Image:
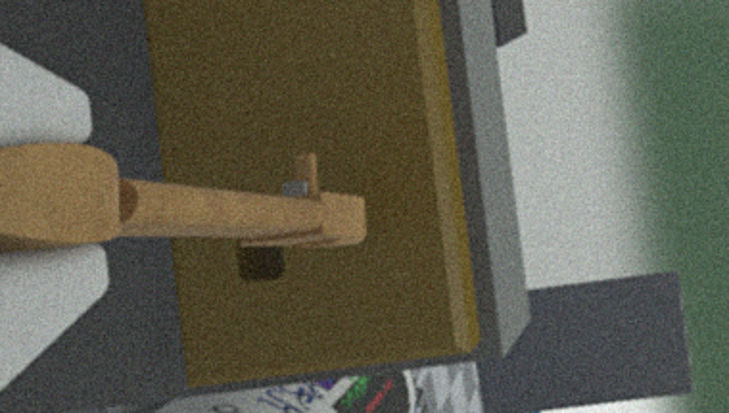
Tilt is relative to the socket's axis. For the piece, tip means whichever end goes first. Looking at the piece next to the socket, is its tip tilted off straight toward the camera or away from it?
Its tip is tilted off away from the camera.

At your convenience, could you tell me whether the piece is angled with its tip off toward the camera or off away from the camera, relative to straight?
Away

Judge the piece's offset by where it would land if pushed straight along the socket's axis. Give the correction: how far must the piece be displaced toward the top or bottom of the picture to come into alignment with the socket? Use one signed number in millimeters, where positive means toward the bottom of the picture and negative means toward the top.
+0.8 mm

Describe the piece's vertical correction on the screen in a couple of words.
Move it down

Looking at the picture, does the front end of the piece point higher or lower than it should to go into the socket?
lower

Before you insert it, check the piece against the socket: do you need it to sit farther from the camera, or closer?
Farther

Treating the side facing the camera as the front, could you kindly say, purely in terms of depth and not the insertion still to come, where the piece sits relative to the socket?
In front of it

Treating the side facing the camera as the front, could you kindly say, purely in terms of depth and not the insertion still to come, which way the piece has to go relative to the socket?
Toward the back
